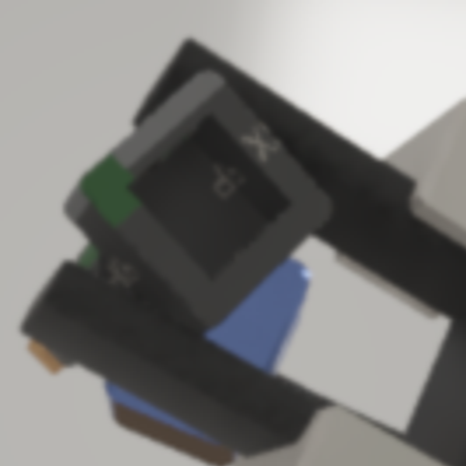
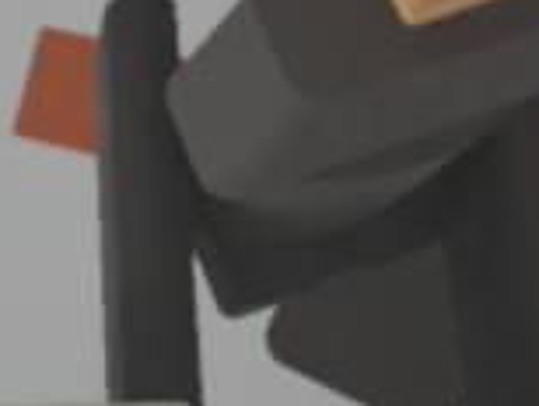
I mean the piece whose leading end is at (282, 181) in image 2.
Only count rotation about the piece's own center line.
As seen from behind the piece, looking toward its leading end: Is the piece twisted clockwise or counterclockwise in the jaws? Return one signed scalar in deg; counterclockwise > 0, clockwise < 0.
18.3
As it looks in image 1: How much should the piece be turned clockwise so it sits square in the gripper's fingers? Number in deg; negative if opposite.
-18.3
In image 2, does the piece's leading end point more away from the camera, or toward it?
Away
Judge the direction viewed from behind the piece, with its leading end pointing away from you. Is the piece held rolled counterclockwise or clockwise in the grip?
Counterclockwise
